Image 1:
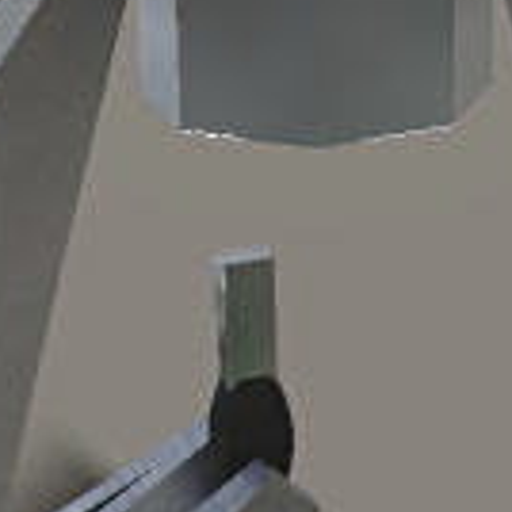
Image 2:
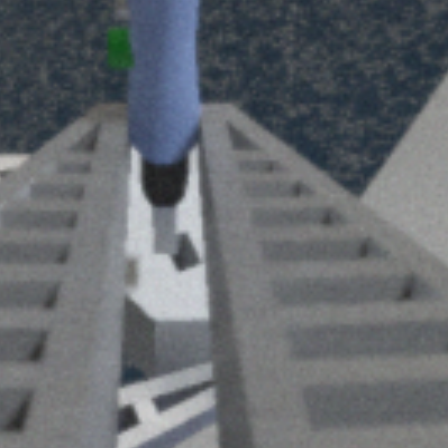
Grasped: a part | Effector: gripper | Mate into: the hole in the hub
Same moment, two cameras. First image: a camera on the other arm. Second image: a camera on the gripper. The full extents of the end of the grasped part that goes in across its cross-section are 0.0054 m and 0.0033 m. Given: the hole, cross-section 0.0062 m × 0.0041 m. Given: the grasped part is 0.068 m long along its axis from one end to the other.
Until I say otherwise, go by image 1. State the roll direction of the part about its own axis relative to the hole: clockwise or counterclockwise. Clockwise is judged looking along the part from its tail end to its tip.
Clockwise
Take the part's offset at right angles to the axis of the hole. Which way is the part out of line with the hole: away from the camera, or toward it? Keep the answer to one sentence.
It is out of line toward the camera.
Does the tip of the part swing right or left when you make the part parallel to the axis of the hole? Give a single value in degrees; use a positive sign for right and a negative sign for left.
0.0
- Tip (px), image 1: (244,254)
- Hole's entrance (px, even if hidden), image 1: (276,105)
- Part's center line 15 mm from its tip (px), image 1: (248,380)
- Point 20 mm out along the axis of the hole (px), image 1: (281,281)
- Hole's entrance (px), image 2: (181,251)
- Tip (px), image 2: (164,237)
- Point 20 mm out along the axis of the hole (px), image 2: (182,190)
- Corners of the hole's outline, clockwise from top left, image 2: (161,239), (186,230), (202,263), (177,272)
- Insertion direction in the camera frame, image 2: [-0.01, 0.65, 0.76]
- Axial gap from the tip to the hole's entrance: 15 mm
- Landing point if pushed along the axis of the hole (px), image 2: (165,279)
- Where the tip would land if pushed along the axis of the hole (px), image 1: (239,118)
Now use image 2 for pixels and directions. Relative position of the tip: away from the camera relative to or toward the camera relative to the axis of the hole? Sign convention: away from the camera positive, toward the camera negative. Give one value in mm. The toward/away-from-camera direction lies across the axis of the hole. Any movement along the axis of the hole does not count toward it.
-5
